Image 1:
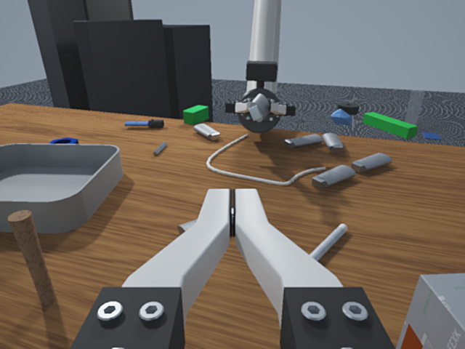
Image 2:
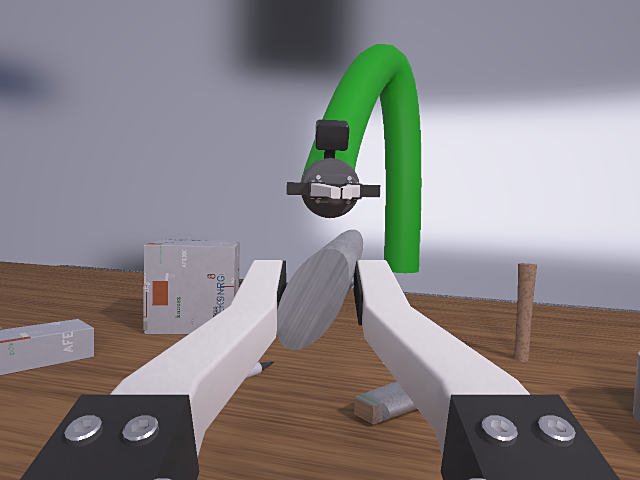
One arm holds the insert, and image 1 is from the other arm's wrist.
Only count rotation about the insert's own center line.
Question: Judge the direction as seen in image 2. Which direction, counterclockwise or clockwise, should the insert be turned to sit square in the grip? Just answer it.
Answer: counterclockwise

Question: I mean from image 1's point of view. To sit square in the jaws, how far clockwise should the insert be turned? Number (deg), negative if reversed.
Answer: +28

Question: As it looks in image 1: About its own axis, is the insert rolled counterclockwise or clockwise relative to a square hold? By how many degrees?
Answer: counterclockwise, 28°

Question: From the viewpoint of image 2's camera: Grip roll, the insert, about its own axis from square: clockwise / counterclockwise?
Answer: clockwise
